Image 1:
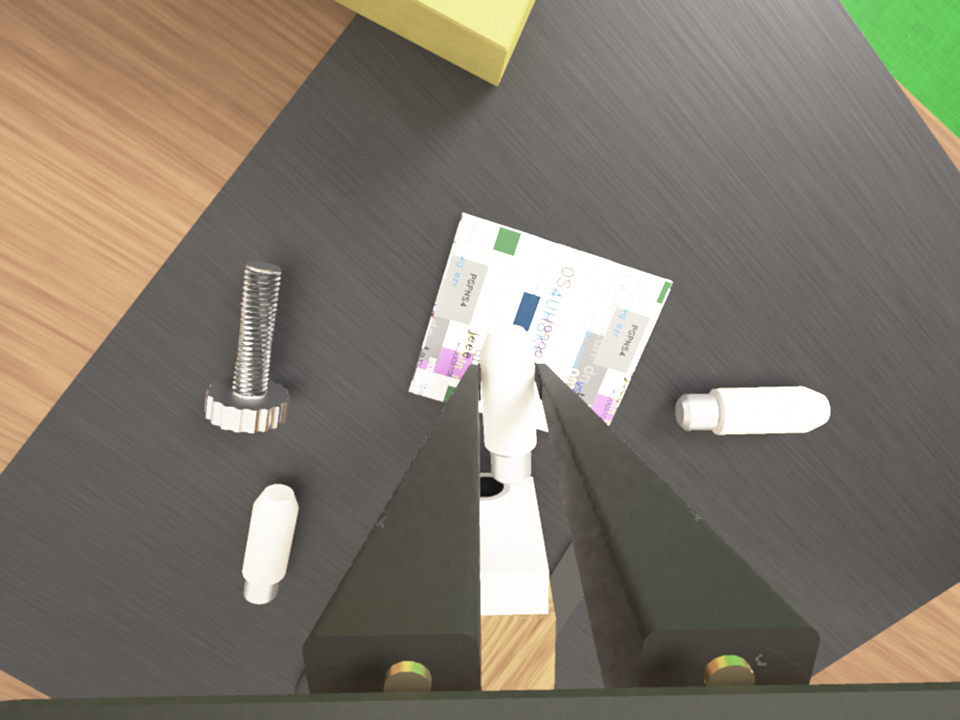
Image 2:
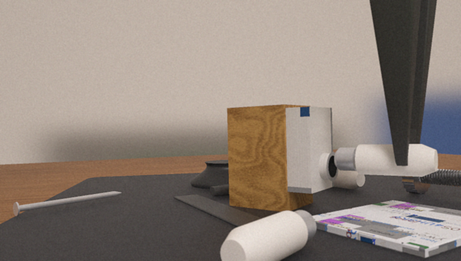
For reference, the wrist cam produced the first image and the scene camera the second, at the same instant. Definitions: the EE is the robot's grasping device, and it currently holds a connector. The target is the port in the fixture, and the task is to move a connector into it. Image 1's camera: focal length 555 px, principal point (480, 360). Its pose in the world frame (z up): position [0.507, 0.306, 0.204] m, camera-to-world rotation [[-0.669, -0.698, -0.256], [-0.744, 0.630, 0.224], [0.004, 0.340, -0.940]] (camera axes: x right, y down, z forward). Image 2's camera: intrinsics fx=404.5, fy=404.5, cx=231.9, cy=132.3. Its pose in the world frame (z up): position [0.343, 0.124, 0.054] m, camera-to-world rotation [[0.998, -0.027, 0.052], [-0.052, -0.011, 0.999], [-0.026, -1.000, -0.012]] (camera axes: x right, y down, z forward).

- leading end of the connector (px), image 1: (511, 477)
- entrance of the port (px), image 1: (484, 486)
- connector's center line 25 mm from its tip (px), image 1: (509, 413)
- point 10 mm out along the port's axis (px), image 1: (484, 462)
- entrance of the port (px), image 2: (332, 166)
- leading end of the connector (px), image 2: (337, 158)
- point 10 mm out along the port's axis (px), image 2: (347, 167)
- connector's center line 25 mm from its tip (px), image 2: (379, 159)
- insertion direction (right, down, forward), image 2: [-0.79, 0.01, 0.61]
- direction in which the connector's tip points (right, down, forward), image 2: [-0.81, 0.02, 0.59]
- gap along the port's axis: 7.3 mm
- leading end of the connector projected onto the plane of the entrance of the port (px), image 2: (326, 158)
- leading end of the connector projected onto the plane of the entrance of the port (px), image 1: (511, 494)

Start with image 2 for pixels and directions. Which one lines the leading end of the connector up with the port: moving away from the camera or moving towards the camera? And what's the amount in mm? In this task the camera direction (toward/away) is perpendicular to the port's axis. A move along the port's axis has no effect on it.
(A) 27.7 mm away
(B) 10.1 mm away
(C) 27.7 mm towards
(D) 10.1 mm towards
B

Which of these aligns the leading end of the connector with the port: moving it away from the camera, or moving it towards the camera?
away

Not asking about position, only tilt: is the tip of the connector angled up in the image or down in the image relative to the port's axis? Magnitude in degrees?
1 deg down

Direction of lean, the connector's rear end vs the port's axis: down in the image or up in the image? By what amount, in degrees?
1 deg up

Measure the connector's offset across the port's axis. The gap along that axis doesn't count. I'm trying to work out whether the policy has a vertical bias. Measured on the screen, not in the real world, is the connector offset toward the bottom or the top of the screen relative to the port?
Top
